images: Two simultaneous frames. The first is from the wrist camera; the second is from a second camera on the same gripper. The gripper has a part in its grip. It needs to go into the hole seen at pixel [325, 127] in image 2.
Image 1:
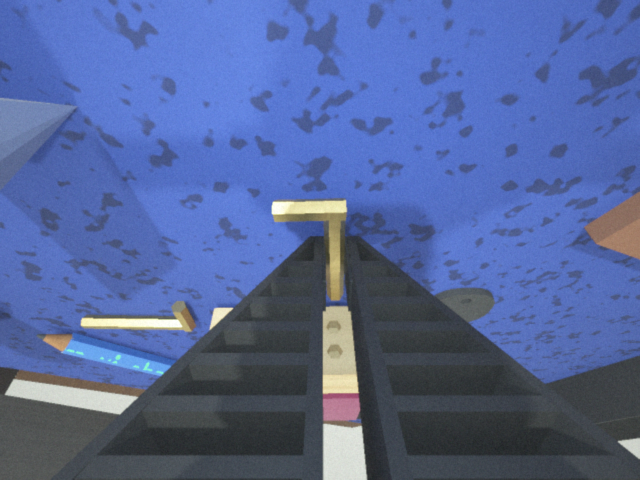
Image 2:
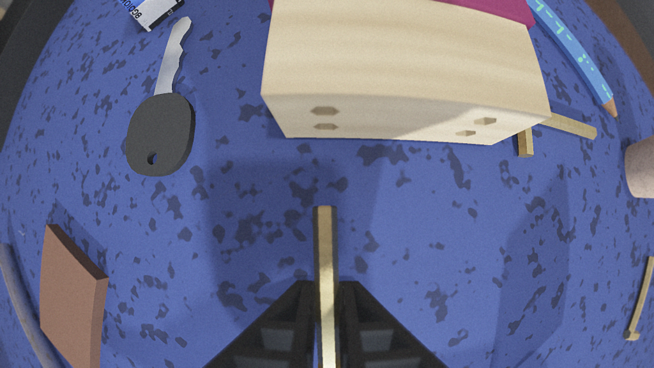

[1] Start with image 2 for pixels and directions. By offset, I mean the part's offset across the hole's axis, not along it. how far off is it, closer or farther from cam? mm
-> farther, 4.0 mm
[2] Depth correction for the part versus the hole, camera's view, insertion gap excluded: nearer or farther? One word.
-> nearer
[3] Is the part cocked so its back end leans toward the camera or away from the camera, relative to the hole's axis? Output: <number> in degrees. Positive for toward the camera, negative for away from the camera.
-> 0
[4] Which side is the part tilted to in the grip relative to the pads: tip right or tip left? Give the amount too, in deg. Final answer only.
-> 2° left
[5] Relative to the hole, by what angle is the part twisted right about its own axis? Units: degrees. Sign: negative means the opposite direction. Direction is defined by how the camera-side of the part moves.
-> 1
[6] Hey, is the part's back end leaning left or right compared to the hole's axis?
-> Right
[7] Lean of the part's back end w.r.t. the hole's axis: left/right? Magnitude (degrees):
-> 2° right
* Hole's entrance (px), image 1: (333, 326)
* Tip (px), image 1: (335, 294)
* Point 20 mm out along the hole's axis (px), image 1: (335, 300)
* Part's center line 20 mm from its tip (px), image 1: (334, 260)
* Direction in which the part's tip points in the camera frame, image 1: [0.04, 0.64, 0.76]
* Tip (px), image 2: (324, 206)
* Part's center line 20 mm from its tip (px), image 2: (326, 293)
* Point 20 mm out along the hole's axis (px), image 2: (324, 219)
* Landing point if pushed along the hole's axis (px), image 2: (325, 132)
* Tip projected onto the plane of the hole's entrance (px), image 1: (333, 317)
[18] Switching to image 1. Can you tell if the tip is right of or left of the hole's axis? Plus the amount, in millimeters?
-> 0.3 mm left
